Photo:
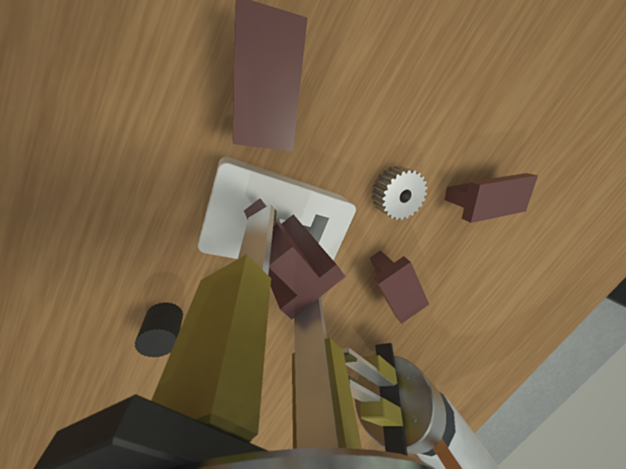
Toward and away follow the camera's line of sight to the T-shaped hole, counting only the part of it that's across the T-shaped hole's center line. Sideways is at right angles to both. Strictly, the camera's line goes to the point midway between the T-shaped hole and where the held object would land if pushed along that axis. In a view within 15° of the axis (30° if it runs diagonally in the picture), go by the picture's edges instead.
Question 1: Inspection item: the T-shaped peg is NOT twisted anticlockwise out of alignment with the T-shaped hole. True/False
True
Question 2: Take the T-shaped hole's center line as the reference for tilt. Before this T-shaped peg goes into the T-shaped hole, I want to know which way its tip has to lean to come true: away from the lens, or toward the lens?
Away from the lens
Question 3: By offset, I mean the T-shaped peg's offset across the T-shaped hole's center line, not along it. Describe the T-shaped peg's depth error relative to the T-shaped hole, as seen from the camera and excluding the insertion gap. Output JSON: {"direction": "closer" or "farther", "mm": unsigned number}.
{"direction": "closer", "mm": 22.1}
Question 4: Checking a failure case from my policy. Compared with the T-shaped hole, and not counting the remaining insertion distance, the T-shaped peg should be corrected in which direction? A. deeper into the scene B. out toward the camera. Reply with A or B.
A
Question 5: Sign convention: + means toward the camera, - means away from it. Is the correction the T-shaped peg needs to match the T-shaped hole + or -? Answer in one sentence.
The correction is -.
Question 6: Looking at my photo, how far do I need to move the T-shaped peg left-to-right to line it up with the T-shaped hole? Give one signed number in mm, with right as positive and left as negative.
+17.0 mm
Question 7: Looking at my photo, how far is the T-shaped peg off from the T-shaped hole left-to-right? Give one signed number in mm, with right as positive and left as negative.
-17.0 mm
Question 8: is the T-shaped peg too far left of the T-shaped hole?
yes
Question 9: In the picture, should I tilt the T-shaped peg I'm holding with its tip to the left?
No
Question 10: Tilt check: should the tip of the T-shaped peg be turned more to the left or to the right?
right
